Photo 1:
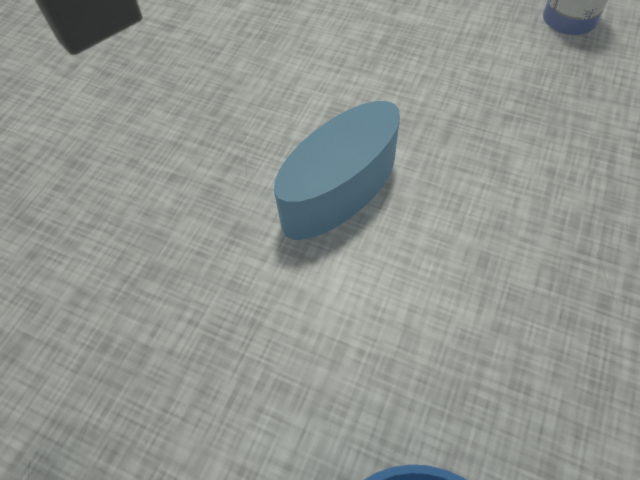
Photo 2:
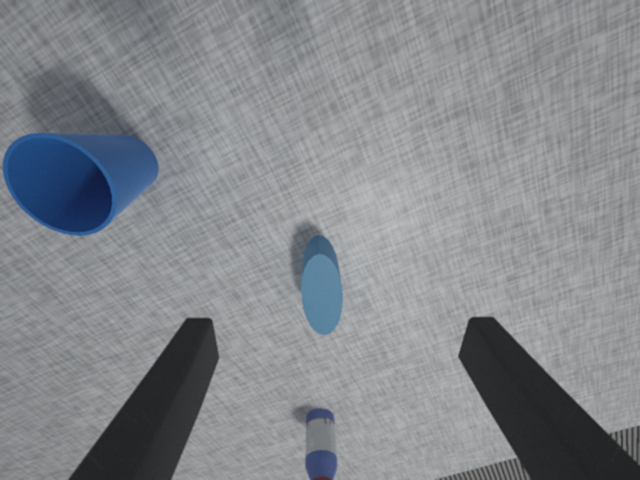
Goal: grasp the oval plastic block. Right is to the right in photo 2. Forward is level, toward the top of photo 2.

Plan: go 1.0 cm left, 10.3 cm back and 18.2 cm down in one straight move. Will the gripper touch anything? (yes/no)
no
